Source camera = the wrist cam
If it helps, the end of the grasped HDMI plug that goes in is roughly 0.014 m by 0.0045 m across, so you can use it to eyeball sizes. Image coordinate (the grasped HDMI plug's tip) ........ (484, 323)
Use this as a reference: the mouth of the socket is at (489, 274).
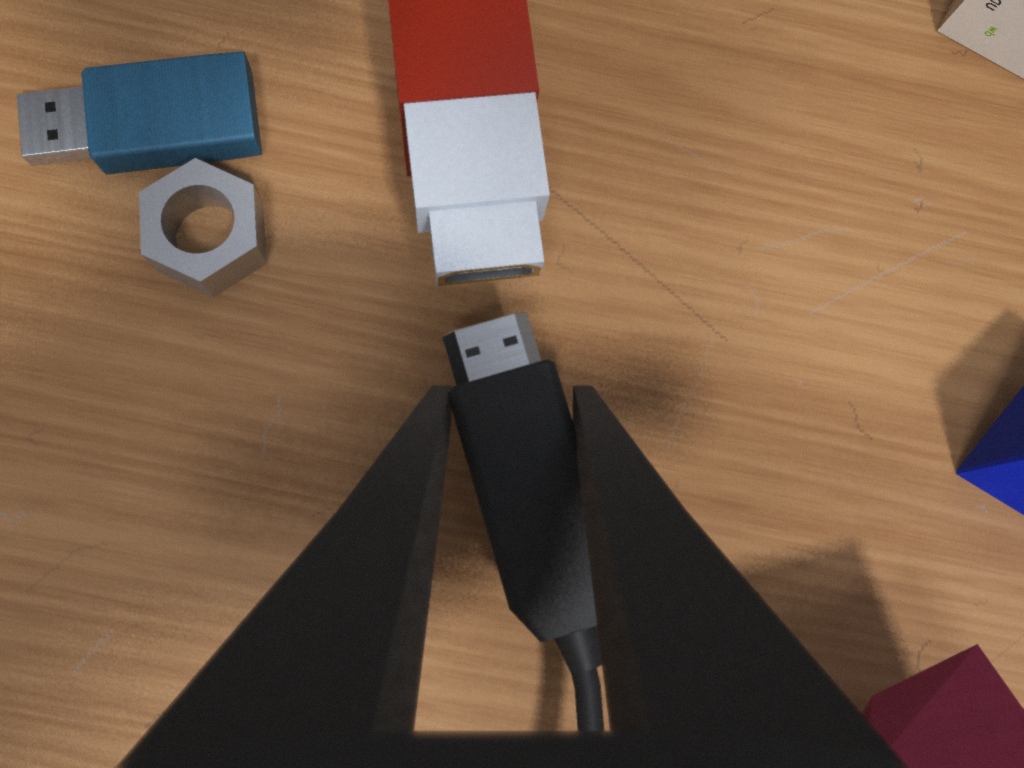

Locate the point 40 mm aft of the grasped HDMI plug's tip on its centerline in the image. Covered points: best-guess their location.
(556, 568)
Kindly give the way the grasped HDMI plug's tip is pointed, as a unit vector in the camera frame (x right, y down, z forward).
[-0.28, -0.95, 0.14]
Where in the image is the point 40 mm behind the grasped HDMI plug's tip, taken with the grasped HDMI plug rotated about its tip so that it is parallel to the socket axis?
(515, 577)
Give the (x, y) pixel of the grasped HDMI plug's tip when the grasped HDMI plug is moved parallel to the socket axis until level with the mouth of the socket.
(478, 280)
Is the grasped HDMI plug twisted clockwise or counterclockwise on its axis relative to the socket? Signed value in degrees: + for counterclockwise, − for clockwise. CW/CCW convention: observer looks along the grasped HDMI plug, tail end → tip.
3.6
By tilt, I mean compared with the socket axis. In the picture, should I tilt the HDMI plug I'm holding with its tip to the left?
No
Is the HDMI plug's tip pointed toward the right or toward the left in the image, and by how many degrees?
Toward the left, 9.2°
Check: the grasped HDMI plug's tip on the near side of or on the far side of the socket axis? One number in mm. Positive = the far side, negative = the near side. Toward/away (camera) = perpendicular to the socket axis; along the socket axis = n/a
3
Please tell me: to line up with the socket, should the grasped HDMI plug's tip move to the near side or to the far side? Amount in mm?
Near side, 3 mm
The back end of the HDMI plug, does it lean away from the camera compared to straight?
Yes
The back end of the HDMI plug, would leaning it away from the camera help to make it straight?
No
